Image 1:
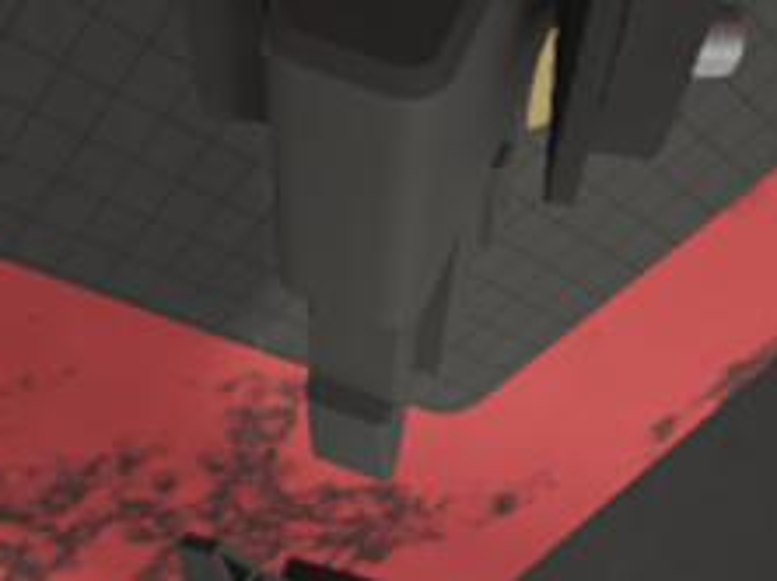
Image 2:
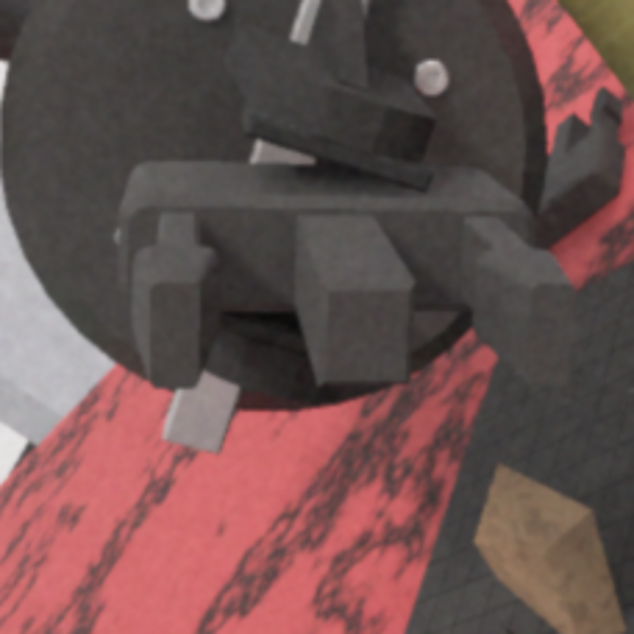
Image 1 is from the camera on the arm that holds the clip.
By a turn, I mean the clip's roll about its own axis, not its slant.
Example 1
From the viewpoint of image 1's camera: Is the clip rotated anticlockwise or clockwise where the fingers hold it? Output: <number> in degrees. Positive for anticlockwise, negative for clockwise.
-17
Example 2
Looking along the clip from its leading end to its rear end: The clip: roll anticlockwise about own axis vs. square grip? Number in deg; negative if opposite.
+17
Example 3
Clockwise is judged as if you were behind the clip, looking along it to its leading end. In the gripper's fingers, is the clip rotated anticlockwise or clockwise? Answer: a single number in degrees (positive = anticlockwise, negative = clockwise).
-17
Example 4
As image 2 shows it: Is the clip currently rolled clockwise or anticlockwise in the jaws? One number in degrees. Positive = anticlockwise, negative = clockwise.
+17
